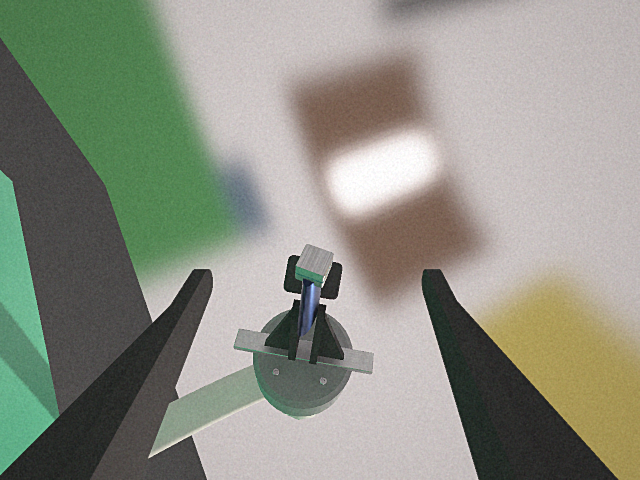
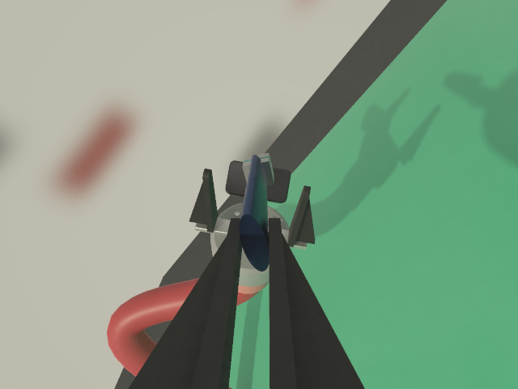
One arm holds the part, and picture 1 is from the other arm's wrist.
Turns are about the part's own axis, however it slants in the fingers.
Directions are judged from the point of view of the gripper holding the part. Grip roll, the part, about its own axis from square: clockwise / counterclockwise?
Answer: counterclockwise
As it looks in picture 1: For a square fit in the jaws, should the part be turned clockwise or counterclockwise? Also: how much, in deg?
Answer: counterclockwise, 11 degrees
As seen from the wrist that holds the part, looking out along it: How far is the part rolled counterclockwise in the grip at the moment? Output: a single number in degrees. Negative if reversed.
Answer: +11
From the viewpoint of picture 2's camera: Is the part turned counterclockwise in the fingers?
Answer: yes
